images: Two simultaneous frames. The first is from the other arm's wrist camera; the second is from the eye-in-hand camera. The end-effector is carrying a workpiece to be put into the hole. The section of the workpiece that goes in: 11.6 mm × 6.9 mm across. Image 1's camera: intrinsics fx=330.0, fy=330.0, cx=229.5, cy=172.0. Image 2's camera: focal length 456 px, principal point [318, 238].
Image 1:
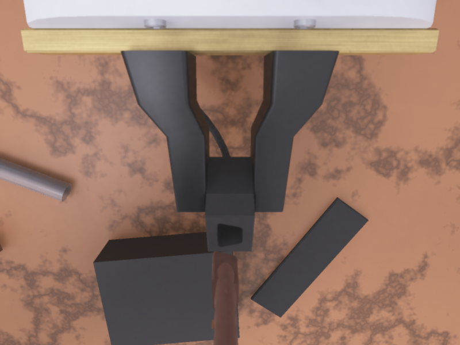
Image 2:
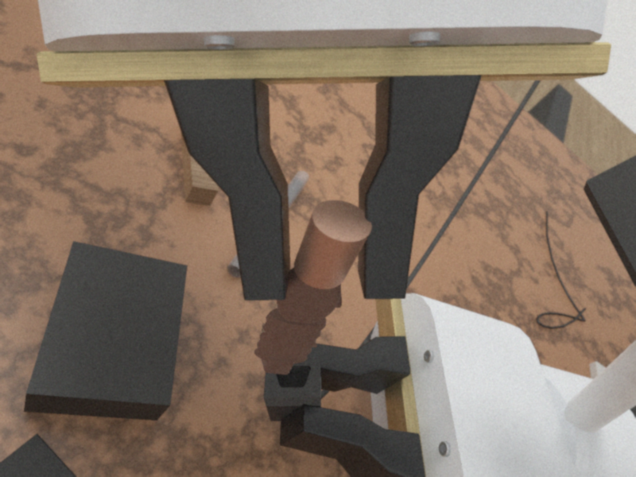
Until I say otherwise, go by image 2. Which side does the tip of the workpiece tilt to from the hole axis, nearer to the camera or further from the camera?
Further

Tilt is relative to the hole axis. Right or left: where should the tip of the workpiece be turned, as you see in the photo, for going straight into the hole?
right

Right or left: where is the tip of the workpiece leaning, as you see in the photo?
left

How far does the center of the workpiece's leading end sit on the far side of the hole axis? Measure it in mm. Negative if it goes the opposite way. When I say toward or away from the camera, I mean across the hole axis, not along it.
2.3
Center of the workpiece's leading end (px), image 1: [225, 265]
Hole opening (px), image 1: [229, 235]
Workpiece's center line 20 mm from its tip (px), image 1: [225, 329]
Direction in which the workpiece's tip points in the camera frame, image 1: [-0.02, -0.50, 0.86]
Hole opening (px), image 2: [292, 376]
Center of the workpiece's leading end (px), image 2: [276, 363]
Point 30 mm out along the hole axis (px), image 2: [286, 333]
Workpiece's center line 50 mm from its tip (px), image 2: [314, 280]
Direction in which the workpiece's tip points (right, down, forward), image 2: [-0.25, 0.60, 0.76]
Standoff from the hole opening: 6.9 mm
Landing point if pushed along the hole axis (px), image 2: [278, 372]
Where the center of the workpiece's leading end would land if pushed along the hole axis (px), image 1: [225, 244]

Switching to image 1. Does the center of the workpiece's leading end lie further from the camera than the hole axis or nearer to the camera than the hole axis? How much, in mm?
Further, 4.6 mm

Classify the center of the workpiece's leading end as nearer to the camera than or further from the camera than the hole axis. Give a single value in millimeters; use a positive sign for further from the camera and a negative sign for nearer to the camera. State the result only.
4.6
